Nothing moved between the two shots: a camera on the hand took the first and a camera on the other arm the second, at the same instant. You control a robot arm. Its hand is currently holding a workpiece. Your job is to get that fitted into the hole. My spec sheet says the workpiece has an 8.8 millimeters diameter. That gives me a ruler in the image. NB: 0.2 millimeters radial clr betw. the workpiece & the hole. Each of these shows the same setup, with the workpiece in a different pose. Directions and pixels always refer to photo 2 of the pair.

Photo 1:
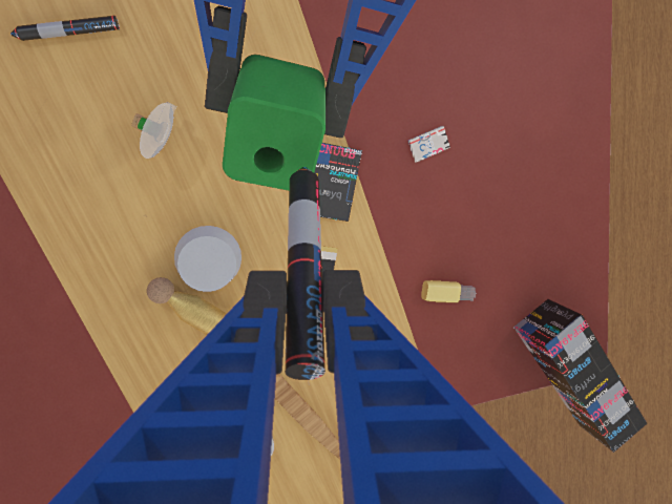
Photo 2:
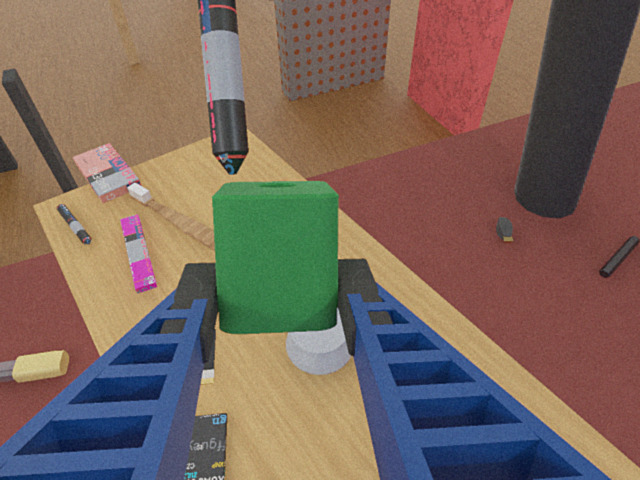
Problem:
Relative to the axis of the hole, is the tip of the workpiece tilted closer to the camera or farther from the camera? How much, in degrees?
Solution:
Closer, 8 deg
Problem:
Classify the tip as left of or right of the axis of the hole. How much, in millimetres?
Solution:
Left, 10.8 mm
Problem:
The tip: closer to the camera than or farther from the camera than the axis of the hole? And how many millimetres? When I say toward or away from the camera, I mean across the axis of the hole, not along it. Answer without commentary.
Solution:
Closer, 1.1 mm
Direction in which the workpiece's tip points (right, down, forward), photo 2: [0.07, 0.99, 0.10]

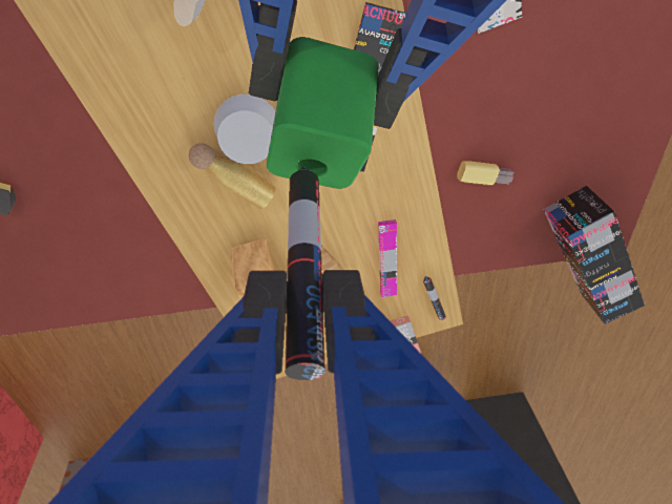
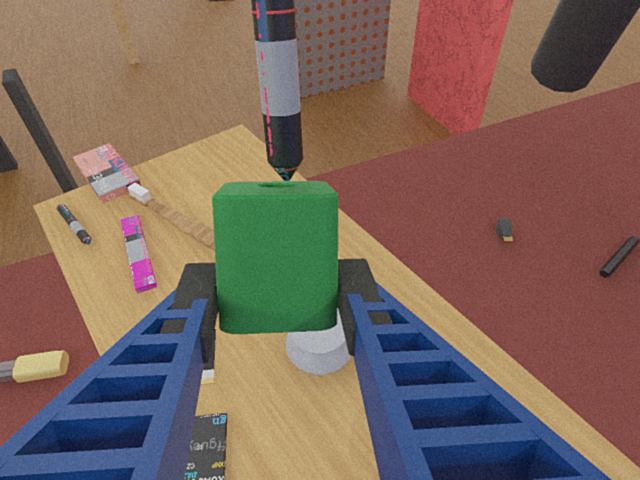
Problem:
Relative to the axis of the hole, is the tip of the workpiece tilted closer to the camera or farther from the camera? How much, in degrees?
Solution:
Farther, 18 deg
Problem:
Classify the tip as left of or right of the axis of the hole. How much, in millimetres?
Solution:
Right, 2.5 mm
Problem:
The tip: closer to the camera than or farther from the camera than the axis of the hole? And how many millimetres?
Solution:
Closer, 1.0 mm
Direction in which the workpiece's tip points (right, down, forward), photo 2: [0.04, 0.85, 0.53]

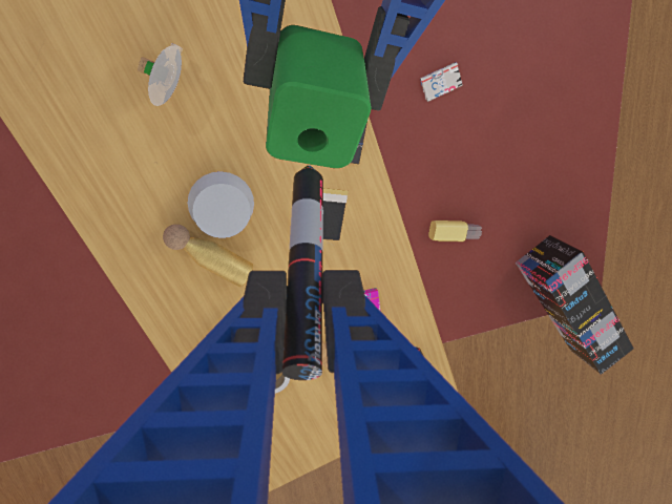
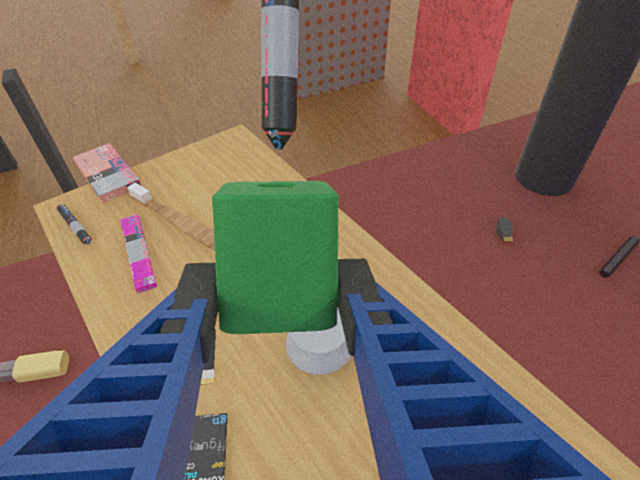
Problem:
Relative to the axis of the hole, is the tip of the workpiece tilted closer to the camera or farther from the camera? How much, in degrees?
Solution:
0 deg
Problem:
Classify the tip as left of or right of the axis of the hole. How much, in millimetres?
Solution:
Right, 0.6 mm
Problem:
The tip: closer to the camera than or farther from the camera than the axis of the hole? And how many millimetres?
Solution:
Farther, 2.9 mm
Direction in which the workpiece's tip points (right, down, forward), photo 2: [-0.03, 0.97, 0.23]

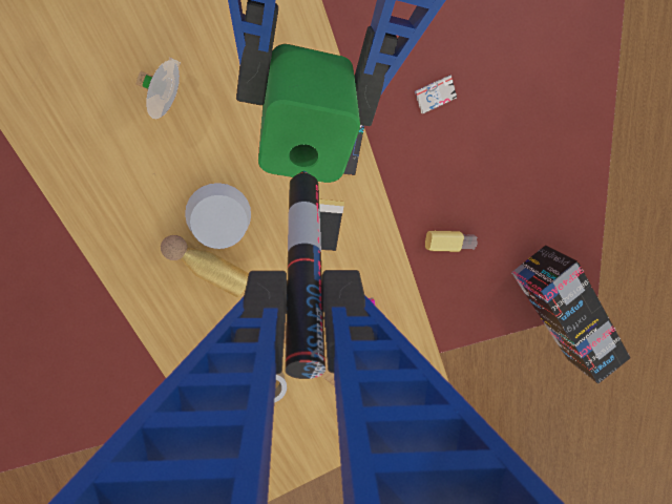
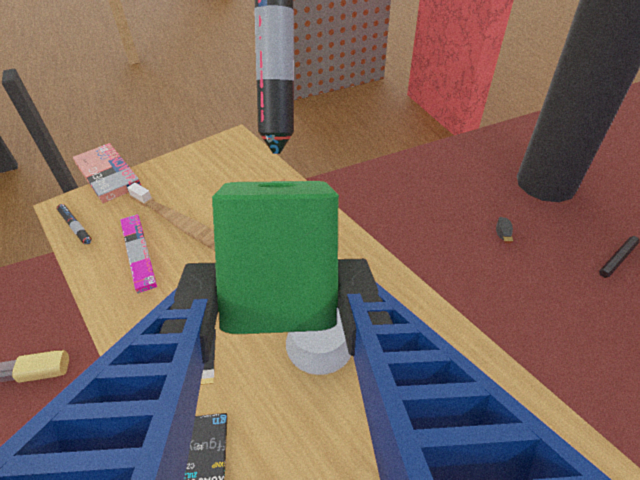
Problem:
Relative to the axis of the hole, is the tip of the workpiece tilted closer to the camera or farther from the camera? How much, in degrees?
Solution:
Farther, 2 deg
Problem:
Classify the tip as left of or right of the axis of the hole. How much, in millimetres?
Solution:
0.0 mm
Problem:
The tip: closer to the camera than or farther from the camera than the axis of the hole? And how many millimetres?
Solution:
Closer, 0.1 mm
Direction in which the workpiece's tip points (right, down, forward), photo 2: [-0.01, 0.96, 0.27]

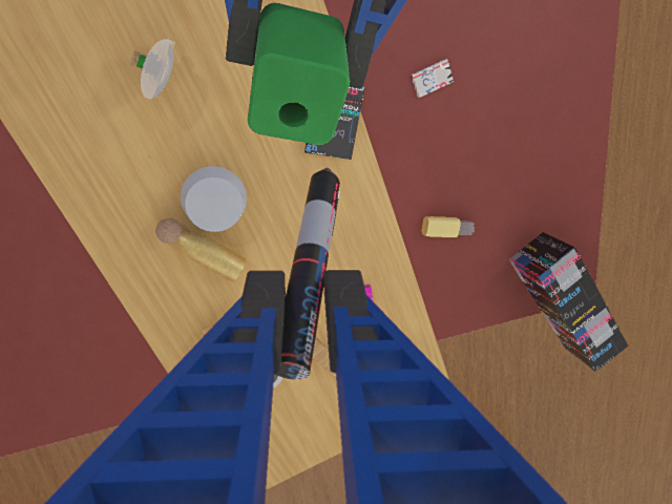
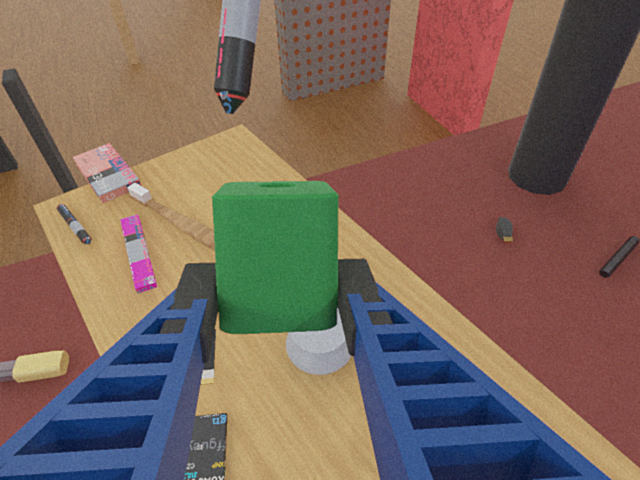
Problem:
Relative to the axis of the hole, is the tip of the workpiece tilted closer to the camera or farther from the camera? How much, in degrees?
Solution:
Closer, 2 deg
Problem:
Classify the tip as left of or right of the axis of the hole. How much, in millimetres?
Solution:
Left, 11.2 mm
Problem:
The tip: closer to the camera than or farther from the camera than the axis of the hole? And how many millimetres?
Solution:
Farther, 4.9 mm
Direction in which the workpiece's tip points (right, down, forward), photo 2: [-0.15, 0.97, 0.18]

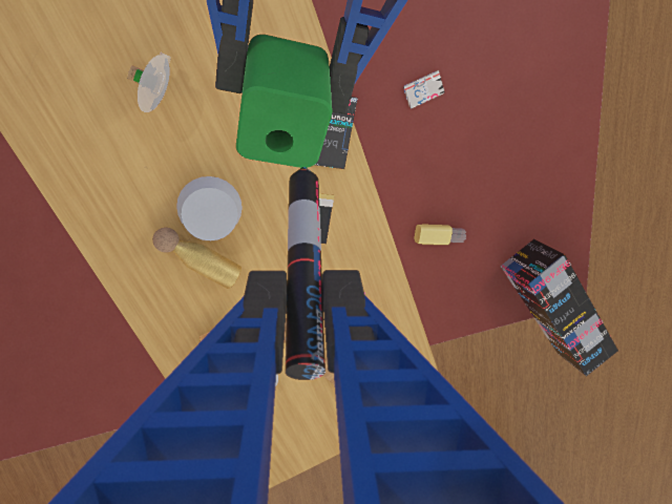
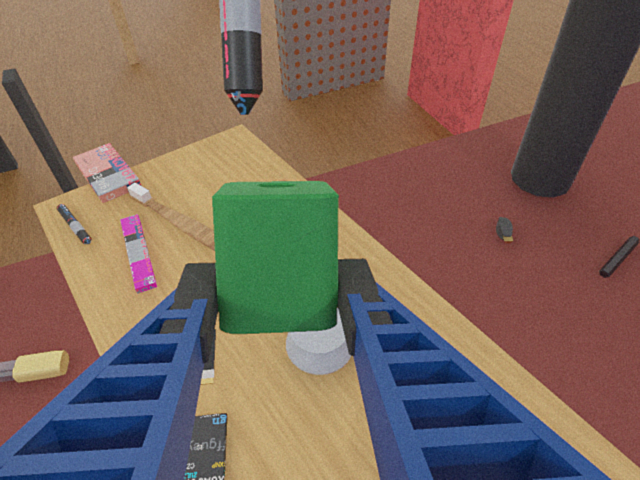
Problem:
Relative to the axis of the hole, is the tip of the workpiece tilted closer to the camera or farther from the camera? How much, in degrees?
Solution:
0 deg
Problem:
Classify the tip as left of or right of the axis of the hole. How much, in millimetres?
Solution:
Left, 7.2 mm
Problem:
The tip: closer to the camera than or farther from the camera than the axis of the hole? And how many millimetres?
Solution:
Closer, 4.9 mm
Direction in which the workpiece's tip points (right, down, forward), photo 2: [0.00, 0.97, 0.23]
